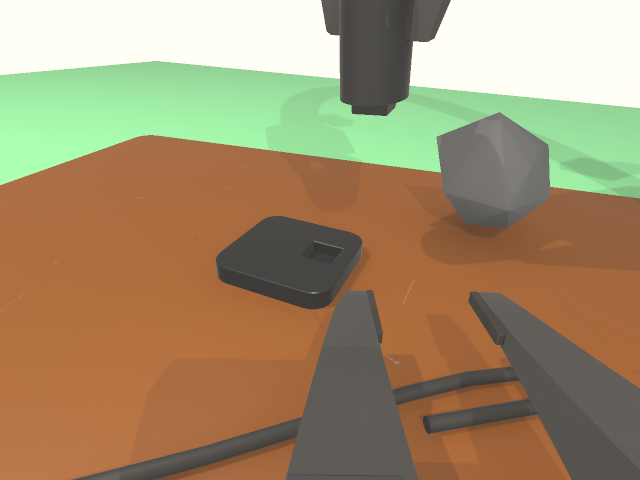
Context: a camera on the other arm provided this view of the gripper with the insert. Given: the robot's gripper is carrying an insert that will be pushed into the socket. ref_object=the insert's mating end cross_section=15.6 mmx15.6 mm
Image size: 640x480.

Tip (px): (373, 111)
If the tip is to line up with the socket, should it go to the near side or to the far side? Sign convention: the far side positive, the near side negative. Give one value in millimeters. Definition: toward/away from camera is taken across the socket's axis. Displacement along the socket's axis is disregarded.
-14.2
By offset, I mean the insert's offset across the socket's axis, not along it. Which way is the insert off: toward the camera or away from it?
Away from the camera, 14.2 mm.
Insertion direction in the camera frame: [-0.04, 0.87, 0.50]
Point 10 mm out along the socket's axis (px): (323, 234)
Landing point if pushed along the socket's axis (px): (360, 240)
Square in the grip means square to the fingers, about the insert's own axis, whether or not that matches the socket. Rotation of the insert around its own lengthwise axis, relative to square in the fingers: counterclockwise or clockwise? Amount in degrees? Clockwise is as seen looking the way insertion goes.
Counterclockwise, 22°
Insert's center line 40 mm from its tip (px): (377, 4)
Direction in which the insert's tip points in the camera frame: [0.03, 0.85, 0.52]
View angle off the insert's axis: 77°
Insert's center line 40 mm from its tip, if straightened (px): (385, 4)
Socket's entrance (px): (322, 252)
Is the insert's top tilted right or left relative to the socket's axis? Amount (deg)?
Left, 4°
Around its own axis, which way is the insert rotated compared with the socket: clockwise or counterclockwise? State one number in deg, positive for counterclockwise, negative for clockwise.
1
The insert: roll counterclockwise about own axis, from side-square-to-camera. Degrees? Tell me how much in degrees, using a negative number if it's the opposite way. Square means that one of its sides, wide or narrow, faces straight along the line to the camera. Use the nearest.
-15
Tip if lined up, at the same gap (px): (329, 115)
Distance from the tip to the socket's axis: 23.5 mm
